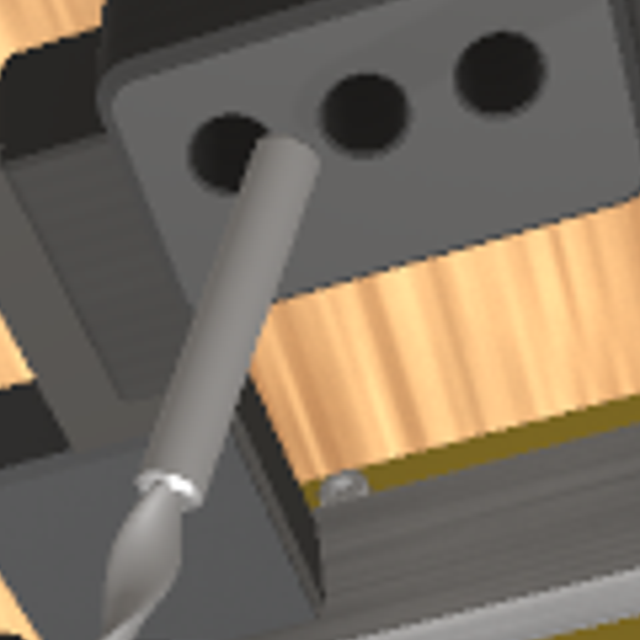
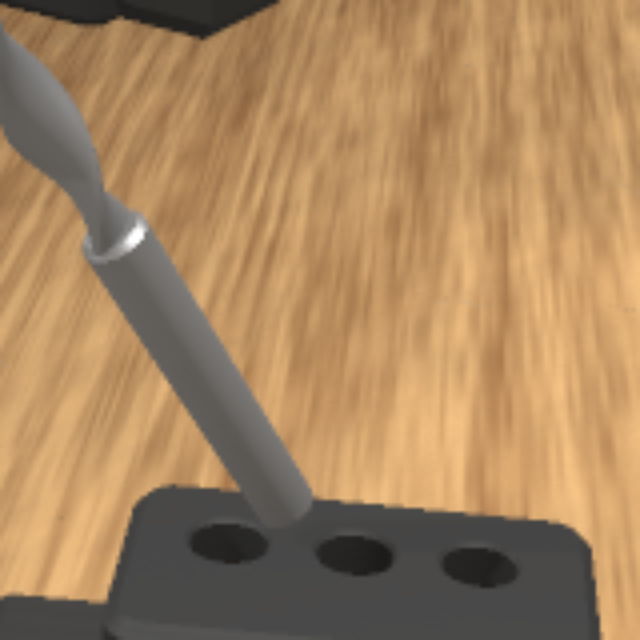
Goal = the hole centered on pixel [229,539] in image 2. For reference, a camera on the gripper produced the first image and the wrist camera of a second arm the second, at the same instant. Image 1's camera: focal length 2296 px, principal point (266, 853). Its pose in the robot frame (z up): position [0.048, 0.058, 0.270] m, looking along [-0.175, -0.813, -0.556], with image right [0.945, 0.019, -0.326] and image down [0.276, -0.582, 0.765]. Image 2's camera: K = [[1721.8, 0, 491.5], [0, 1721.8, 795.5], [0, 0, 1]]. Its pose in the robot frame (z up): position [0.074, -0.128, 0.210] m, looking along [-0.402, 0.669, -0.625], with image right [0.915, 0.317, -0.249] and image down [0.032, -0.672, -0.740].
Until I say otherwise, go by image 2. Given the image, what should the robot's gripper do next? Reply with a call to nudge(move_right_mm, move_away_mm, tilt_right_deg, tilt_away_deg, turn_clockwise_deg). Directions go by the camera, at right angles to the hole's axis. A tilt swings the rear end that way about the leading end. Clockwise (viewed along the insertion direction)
nudge(-4.1, -0.4, 26, 18, 0)
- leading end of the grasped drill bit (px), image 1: (289, 151)
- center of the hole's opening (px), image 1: (233, 156)
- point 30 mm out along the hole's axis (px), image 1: (237, 429)
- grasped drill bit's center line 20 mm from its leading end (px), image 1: (196, 415)
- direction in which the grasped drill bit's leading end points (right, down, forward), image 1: [0.29, -0.91, 0.29]
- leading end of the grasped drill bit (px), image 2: (287, 508)
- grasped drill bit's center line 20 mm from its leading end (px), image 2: (156, 302)
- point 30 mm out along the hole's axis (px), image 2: (240, 114)
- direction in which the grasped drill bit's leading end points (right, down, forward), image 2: [0.31, 0.50, 0.81]
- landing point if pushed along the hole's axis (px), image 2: (286, 540)
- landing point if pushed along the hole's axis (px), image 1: (288, 129)
